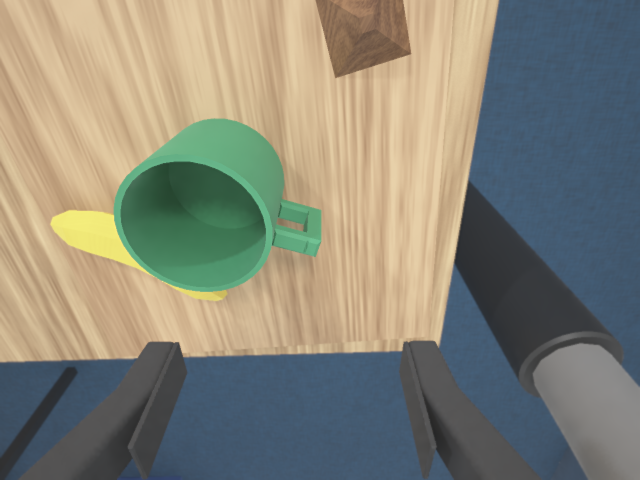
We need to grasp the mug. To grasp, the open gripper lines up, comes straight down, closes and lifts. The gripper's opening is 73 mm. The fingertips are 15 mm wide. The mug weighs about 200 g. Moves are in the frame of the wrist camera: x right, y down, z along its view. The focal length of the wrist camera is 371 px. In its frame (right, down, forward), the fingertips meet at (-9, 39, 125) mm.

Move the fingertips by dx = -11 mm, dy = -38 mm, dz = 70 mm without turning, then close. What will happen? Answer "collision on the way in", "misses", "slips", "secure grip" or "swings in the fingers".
misses

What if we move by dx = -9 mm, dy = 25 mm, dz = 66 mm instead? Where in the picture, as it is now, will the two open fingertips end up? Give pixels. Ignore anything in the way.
(213, 364) and (355, 364)

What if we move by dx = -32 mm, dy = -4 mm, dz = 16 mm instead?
(115, 333) and (307, 332)

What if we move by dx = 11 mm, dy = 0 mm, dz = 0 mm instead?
(215, 355) and (432, 355)

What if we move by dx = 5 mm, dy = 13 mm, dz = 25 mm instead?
(219, 368) and (400, 368)
